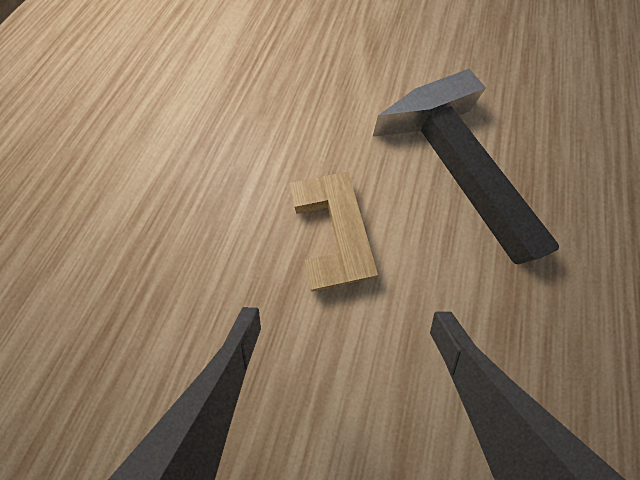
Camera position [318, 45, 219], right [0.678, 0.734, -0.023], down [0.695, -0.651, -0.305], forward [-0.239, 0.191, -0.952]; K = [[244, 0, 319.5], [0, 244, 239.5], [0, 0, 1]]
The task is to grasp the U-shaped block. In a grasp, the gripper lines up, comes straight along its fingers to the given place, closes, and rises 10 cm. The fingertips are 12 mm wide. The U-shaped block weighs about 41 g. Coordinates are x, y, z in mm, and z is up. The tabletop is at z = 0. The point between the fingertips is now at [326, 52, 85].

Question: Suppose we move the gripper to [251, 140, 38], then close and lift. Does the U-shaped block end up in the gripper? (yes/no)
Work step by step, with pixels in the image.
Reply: Open fingertips: [301, 177] and [406, 177]
Their height above the table: 38 mm
Way in: clear.
Between the pads: nothing. They close 23 mm short of it.
Answer: no

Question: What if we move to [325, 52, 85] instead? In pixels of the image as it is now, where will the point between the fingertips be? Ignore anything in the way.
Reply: [344, 320]

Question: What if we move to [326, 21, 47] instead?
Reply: [305, 354]

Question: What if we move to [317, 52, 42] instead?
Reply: [331, 310]

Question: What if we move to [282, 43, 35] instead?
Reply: [291, 283]
